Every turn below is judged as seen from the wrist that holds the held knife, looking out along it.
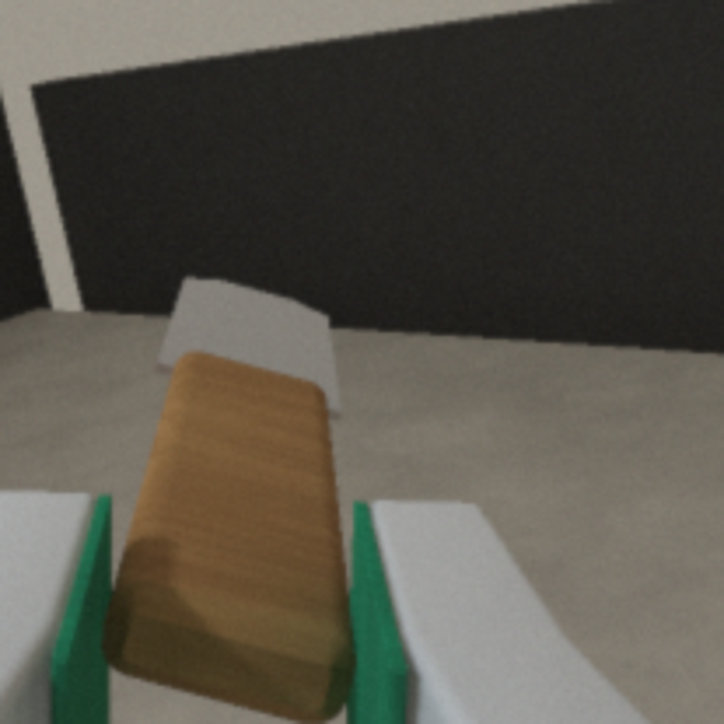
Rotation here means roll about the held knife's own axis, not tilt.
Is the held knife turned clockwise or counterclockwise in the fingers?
clockwise
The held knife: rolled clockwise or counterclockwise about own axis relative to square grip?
clockwise
